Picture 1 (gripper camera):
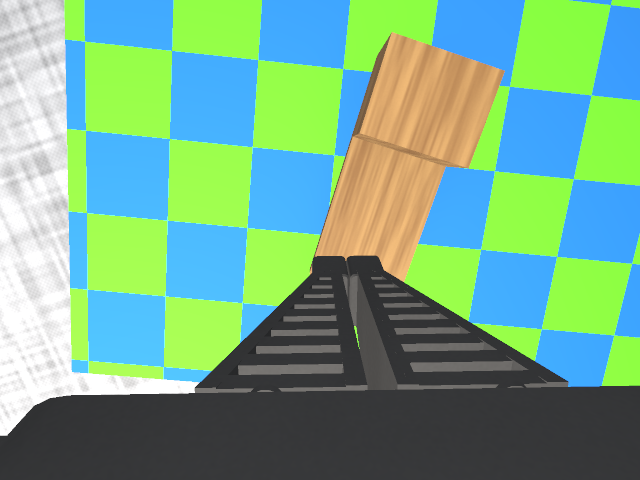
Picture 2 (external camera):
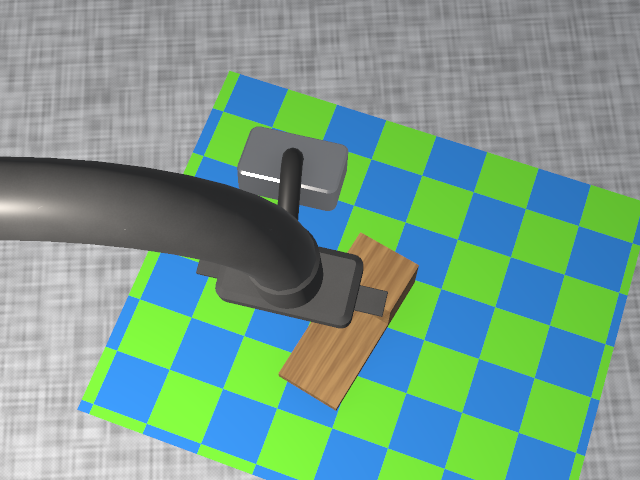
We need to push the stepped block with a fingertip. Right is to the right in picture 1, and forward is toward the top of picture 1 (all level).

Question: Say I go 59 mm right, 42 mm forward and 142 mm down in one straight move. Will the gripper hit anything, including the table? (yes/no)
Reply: yes
